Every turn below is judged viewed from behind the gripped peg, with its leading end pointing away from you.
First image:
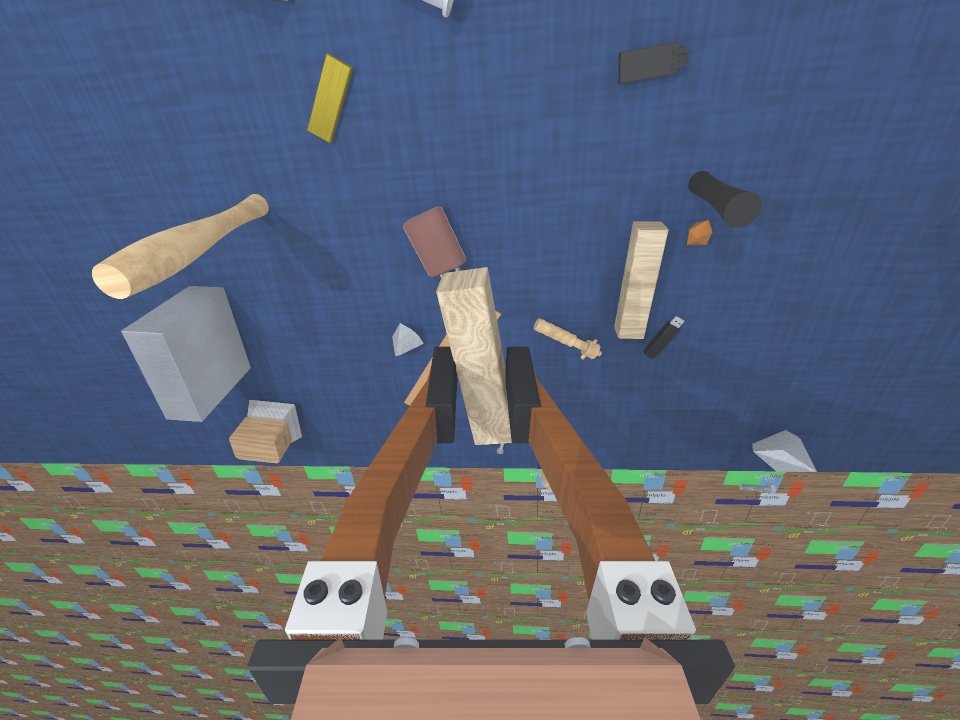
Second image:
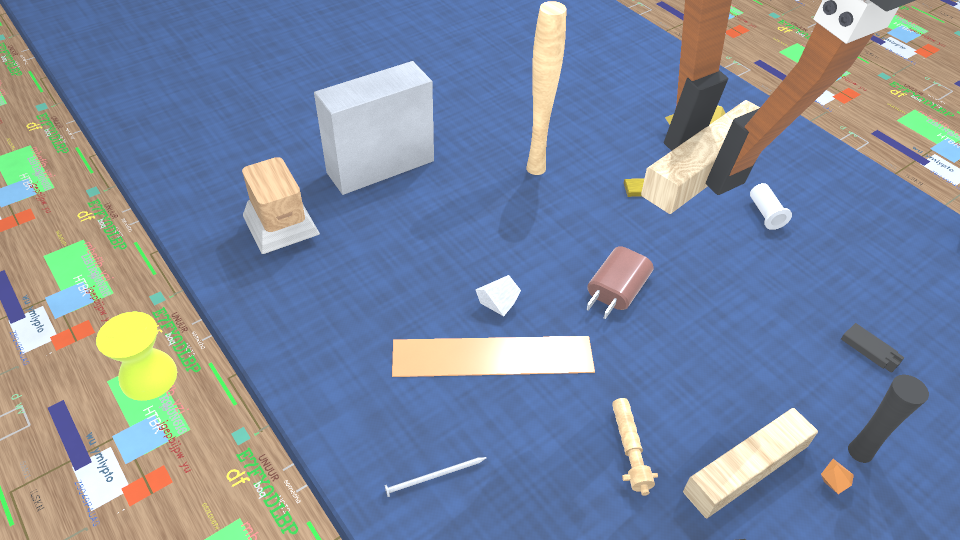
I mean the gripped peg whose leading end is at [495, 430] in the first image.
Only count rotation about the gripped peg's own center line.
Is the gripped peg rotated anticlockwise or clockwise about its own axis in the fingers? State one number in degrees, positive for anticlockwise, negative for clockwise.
-6
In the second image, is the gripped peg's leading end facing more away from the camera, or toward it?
toward
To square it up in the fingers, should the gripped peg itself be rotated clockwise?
no
